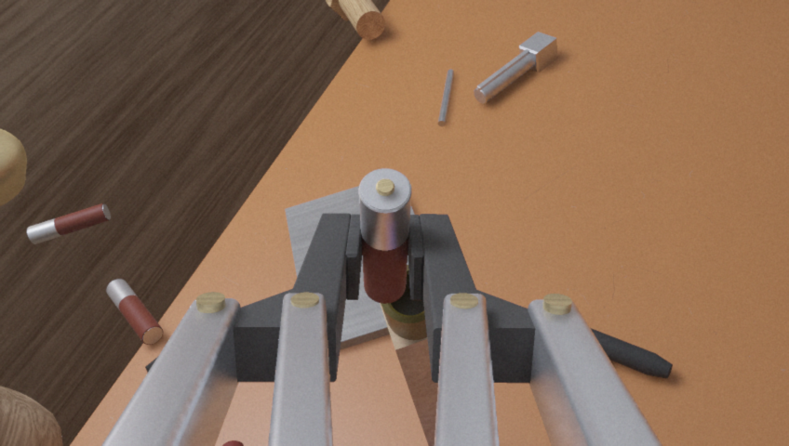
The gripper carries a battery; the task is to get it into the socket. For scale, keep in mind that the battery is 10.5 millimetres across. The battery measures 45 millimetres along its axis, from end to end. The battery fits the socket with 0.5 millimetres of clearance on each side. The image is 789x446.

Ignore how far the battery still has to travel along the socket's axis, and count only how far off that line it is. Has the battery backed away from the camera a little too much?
Yes
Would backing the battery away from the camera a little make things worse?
Yes
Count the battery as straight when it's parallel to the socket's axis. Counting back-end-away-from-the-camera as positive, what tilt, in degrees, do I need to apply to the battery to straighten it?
-4 degrees
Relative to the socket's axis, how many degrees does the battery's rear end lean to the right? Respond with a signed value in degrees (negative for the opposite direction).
+7
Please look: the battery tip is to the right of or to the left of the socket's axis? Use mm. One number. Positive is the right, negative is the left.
-5.7
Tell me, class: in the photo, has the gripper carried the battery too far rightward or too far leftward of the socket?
It has carried it too far leftward.
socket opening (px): (410,293)
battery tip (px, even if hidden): (384,285)
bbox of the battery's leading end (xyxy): [364, 267, 404, 303]
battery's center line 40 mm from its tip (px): (385,200)
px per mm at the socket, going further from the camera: 3.7
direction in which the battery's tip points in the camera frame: [-0.01, 0.50, 0.86]
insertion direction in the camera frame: [0.09, 0.42, 0.90]
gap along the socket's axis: 6.9 mm
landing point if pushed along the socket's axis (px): (387,294)
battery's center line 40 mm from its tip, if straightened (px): (363,217)
